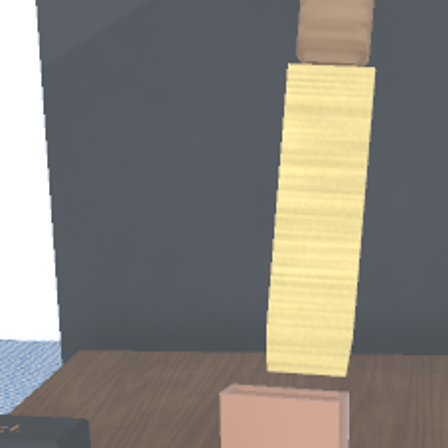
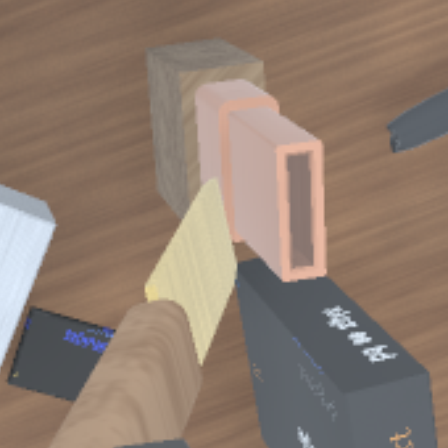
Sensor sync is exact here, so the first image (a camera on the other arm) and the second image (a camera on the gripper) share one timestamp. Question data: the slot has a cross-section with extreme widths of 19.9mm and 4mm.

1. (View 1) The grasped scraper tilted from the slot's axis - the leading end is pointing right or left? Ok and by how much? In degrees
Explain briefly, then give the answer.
Leading end at [306, 373]
50 mm back along its center line: [327, 124]
If it were straight, that would be at [306, 110]
The difference has a component of 21.6 px right
At about 5.16 px/mm, that's 21.6 / 5.16 = 4.2 mm
Its back end leans asin(4.2 / 50) = 5° that way, so its leading end points left
So: Left, 5 deg

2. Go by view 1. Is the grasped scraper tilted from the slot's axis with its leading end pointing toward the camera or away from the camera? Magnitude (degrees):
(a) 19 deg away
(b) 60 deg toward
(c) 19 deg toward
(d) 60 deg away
c

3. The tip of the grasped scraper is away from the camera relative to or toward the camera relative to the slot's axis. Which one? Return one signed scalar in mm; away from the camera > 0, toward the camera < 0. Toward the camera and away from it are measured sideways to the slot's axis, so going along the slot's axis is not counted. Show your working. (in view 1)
View 1: leading end at [306, 373], slot at [284, 392]
View 2: leading end at [224, 222], slot at [301, 212]
Let g be the gap along the axis, d the offset away from view 1's camera, and s the offset to the right in view 1
s ≈ 4.3 mm
In view 1 it looks 3.8 mm out along the axis: 0.97 g + 0.24 d = 3.8
In view 2 it looks 9.6 mm across the axis (down is positive): 0.88 d - 0.47 s = 9.6
Solving: g = 0.7 mm, d = 13.2 mm
So: 13.2

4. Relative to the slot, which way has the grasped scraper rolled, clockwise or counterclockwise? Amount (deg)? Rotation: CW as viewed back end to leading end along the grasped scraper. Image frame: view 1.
Counterclockwise, 9 deg
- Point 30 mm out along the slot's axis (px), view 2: [352, 255]
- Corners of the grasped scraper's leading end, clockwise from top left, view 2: [212, 178], [216, 177], [237, 265], [232, 266]
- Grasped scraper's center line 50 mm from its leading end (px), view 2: [178, 318]
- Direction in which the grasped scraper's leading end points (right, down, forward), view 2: [0.23, -0.48, 0.85]
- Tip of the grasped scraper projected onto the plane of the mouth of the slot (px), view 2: [224, 221]
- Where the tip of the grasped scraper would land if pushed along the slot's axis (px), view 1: [306, 376]

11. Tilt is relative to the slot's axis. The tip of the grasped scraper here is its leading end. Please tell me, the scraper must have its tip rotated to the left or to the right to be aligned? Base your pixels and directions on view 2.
To the left.

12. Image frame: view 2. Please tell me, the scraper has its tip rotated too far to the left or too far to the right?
Too far to the right.

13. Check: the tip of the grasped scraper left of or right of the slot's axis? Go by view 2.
Left
